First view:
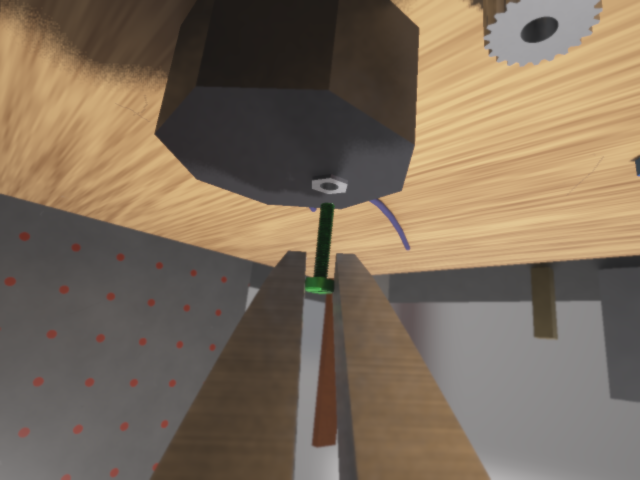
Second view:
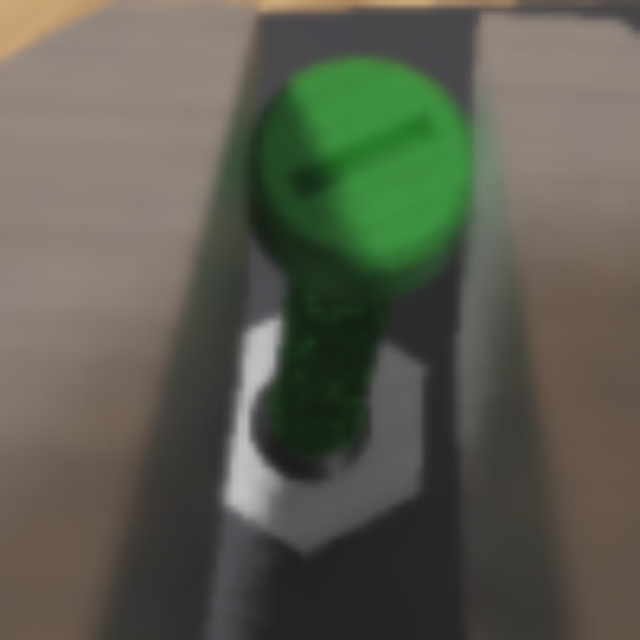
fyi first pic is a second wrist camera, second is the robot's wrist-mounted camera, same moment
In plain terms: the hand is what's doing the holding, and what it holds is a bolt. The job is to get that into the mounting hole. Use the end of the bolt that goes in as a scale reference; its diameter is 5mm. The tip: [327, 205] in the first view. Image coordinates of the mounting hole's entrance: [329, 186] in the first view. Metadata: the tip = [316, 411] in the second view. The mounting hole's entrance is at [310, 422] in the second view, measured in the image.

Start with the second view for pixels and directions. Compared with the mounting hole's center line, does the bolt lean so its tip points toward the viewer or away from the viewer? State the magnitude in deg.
0°
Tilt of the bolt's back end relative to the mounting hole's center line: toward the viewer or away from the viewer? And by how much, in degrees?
0°
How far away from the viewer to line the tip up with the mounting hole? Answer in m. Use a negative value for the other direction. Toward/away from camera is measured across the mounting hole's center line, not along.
+0.0023
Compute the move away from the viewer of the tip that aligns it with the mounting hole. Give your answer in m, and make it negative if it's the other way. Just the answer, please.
+0.0023
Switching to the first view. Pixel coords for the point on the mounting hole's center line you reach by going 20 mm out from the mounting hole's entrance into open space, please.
[323, 241]
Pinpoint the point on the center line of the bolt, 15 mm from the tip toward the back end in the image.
[323, 248]
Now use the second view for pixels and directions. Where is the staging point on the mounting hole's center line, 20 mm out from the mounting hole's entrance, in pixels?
[338, 271]
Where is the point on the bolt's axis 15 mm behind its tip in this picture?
[338, 293]
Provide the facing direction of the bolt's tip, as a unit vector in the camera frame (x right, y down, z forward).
[-0.13, 0.58, 0.81]
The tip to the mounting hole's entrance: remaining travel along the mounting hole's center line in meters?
0.0078 m
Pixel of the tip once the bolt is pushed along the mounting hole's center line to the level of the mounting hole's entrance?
[306, 464]
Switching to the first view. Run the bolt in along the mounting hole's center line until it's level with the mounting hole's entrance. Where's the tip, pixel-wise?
[329, 183]
